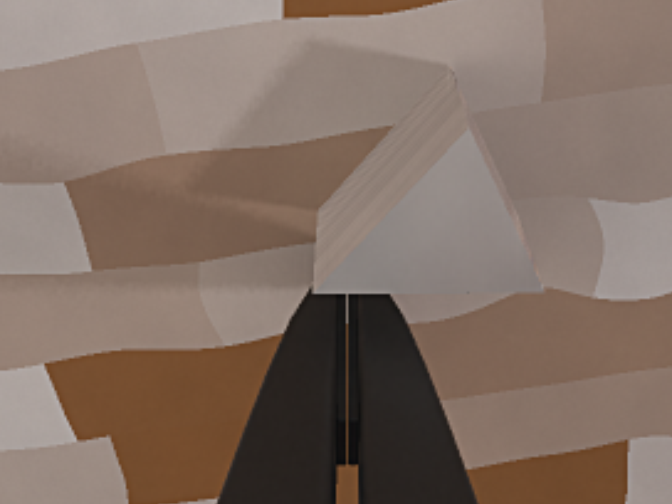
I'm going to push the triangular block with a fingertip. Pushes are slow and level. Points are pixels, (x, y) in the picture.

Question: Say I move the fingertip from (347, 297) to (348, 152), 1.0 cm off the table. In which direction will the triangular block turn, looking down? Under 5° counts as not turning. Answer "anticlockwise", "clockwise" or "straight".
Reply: clockwise
